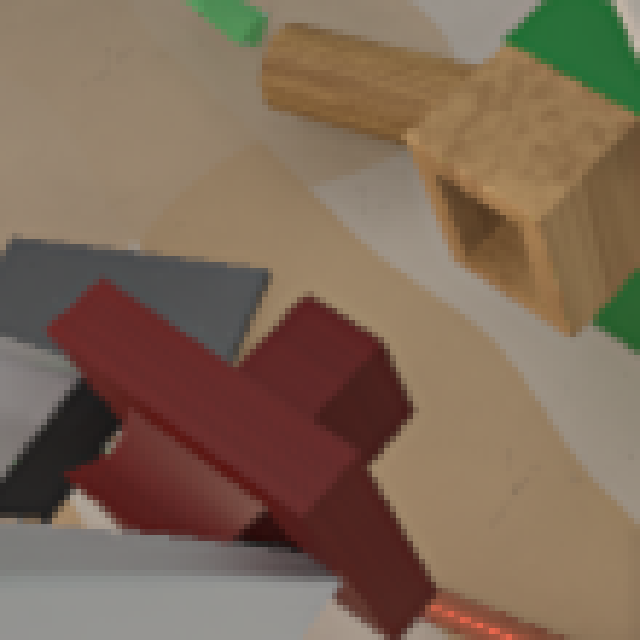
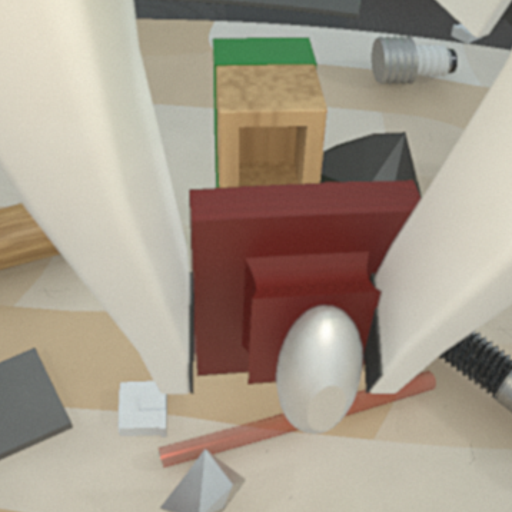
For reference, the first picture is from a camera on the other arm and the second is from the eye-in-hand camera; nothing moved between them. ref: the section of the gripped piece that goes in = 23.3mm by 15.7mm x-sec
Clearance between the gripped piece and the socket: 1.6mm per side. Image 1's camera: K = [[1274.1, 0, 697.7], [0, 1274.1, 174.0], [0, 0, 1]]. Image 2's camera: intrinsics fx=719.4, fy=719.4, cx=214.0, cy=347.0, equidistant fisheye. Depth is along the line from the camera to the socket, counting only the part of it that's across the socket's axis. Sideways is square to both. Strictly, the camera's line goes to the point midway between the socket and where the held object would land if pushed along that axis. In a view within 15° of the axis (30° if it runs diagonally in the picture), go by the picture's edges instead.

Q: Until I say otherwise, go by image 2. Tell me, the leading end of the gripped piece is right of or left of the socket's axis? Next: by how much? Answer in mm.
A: right, 1 mm
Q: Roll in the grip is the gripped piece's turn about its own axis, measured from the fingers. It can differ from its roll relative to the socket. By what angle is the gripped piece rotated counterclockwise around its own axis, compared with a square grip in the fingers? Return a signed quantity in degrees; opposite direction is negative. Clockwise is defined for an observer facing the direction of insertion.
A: 0
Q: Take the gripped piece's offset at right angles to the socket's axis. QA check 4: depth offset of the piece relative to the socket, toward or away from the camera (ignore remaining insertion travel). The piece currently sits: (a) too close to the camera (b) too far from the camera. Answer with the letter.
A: a
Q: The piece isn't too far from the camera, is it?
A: No, it isn't.
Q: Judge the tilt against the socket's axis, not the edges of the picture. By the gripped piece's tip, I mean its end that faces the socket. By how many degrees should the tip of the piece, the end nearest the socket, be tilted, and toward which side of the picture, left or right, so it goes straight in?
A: 3° to the right
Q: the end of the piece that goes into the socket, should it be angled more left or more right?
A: right
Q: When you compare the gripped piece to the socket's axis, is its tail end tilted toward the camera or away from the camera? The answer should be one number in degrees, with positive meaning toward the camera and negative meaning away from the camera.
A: 1
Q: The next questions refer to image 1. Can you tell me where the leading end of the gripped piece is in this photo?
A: [364, 353]
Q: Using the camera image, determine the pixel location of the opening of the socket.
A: [491, 243]
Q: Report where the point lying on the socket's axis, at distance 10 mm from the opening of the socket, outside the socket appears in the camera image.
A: [450, 284]
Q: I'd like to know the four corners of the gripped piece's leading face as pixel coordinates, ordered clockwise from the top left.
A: [310, 293], [383, 340], [415, 408], [348, 364]
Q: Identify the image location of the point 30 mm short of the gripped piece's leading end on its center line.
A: [224, 506]
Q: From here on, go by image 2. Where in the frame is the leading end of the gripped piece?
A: [282, 218]
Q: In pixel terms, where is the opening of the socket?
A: [271, 164]
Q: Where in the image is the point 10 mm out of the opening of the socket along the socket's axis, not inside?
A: [274, 185]
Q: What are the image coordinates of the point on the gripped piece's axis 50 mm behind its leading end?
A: [319, 375]
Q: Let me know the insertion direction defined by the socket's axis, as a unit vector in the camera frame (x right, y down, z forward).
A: [-0.03, -0.79, 0.61]
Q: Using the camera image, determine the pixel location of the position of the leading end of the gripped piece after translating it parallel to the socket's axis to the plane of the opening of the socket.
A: [272, 152]
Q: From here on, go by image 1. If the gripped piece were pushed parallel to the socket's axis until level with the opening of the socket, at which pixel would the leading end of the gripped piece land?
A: [487, 229]
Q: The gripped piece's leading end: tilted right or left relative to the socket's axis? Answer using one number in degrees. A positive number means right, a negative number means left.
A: -2
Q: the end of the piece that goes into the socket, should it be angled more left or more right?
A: right
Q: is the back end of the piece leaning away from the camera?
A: no
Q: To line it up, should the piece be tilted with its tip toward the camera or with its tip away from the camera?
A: Tilt it 3° with its tip toward the camera.
